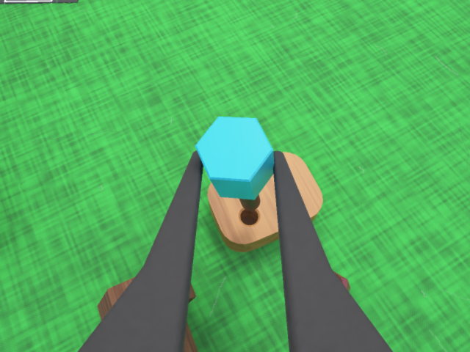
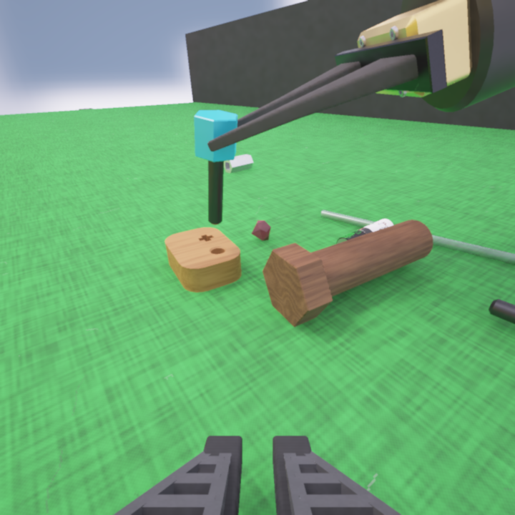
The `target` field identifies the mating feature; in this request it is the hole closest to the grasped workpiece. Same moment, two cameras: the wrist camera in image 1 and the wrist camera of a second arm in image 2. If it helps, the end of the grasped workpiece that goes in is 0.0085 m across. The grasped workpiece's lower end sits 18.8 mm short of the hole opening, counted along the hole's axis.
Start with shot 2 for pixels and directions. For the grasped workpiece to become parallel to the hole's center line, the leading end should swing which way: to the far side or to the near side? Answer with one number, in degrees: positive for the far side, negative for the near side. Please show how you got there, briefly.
If it were straight, the grasped workpiece would be seen about 67° from end-on
It's seen about 60° from end-on
Its tail end leans 67 - 60 = 7° to the near side, so its leading end points to the far side
Answer: -7
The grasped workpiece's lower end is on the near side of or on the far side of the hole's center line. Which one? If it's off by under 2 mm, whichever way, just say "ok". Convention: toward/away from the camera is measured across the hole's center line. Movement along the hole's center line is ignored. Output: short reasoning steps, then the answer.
Shot 2: leading end at (215, 222), hole at (217, 250)
Shot 1: leading end at (250, 202), hole at (249, 216)
Let g be the gap along the axis, d the offset away from shot 2's camera, and s the offset to the right in shot 2
s ≈ 0.0 mm
In shot 2 it looks 16.6 mm out along the axis: 0.88 g + 0.47 d = 16.6
In shot 1 it looks 0.0 mm across the axis (right is positive): 0.99 d + 0.15 s = 0.0
Solving: g = 18.9 mm, d = 0.0 mm
Answer: ok
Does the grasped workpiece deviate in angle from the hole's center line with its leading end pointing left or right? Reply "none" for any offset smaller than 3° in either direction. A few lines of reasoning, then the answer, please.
Leading end at (215, 222)
50 mm back along its center line: (216, 136)
If it were straight, that would be at (206, 134)
The difference has a component of 9.3 px right
At about 1.95 px/mm, that's 9.3 / 1.95 = 4.8 mm
Its tail end leans asin(4.8 / 50) = 6° that way, so its leading end points left
Answer: left
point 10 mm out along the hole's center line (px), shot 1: (250, 208)
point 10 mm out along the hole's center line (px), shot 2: (216, 235)
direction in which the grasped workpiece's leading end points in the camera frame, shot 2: [-0.09, 0.81, 0.58]
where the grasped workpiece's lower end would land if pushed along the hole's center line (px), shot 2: (217, 250)
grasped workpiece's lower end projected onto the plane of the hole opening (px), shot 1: (249, 216)
